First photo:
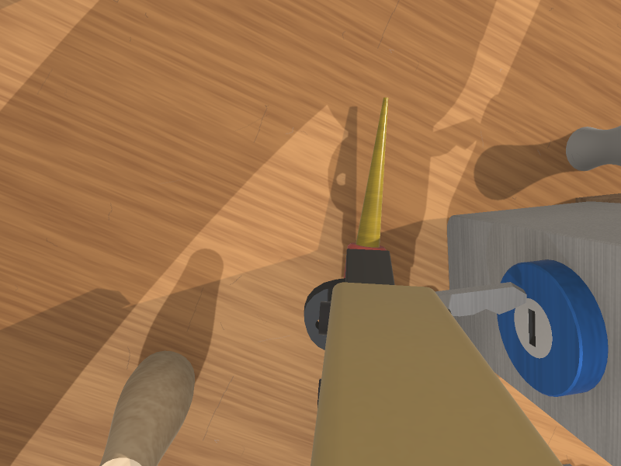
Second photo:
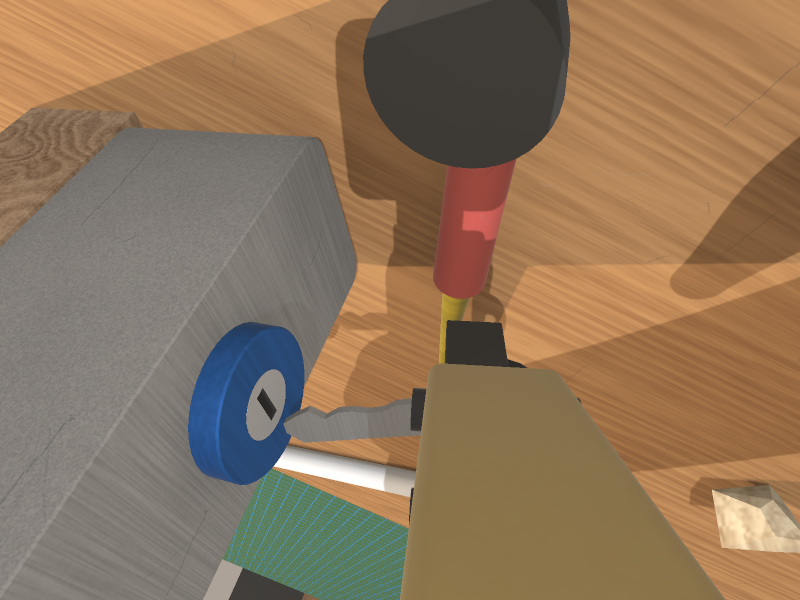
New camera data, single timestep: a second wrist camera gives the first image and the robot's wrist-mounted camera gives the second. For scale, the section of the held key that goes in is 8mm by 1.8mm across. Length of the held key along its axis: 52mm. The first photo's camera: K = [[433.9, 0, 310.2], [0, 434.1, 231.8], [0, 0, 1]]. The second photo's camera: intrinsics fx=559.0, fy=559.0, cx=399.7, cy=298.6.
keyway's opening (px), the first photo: [532, 327]
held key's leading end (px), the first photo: [525, 296]
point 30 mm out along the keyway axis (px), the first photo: [410, 344]
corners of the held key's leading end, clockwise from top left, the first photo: [523, 289], [526, 294], [526, 302], [523, 297]
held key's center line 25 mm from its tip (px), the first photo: [416, 309]
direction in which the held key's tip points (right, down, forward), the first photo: [0.98, -0.15, -0.14]
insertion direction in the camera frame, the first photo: [0.99, -0.10, 0.12]
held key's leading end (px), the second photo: [286, 425]
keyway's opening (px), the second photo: [267, 404]
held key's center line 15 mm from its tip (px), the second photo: [356, 420]
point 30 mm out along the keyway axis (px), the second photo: [412, 436]
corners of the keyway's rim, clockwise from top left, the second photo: [262, 387], [276, 410], [271, 421], [256, 398]
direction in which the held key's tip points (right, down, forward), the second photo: [-0.97, 0.11, 0.21]
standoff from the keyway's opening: 1.6 mm
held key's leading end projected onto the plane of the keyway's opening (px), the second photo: [279, 423]
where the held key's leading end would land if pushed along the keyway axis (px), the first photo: [531, 295]
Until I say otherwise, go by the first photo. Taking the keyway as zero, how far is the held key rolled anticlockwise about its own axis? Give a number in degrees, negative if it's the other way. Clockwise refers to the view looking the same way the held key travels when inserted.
-22
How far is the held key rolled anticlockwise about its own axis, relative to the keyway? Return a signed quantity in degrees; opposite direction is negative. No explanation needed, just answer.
-22
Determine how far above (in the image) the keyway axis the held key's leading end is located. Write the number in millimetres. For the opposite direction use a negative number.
7.3
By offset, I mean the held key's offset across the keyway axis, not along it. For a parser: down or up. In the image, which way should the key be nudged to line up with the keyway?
down
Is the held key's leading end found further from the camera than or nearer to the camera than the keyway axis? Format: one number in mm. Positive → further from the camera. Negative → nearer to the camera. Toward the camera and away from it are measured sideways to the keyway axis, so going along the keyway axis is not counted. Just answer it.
-2.9
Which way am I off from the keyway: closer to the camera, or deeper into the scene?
Closer to the camera.
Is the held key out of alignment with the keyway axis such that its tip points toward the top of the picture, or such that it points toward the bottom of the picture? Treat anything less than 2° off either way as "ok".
ok
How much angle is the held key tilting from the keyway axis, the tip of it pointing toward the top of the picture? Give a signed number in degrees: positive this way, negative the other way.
-1
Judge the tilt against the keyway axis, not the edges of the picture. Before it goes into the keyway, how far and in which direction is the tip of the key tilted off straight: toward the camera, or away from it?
15° toward the camera
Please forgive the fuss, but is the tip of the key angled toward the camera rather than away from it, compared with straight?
Yes
